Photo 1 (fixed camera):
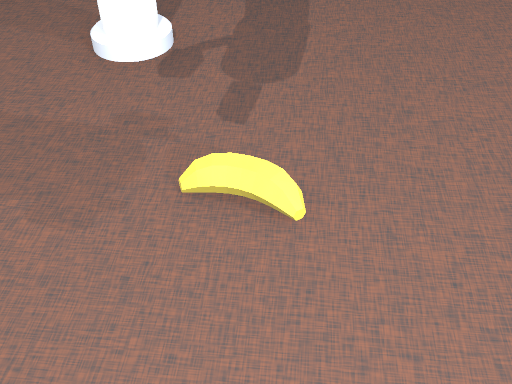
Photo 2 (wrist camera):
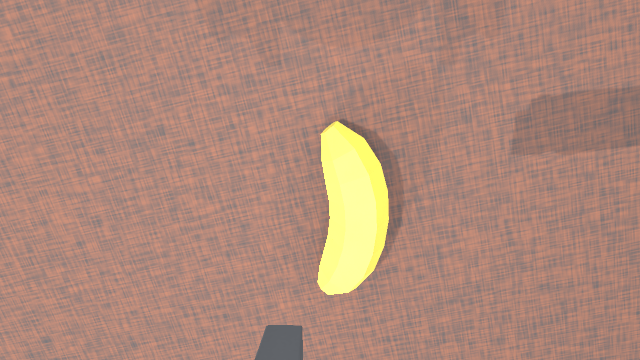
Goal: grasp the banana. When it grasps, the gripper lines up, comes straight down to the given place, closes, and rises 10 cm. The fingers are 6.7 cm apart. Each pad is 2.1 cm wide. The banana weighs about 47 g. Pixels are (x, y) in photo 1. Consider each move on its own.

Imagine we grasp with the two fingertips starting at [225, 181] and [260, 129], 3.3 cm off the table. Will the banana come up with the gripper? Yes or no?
No

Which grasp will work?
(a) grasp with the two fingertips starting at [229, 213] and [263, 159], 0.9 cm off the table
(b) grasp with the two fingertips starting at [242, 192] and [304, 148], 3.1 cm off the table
(a)

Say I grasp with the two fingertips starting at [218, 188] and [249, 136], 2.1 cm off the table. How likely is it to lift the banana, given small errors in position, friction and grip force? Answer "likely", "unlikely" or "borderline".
borderline
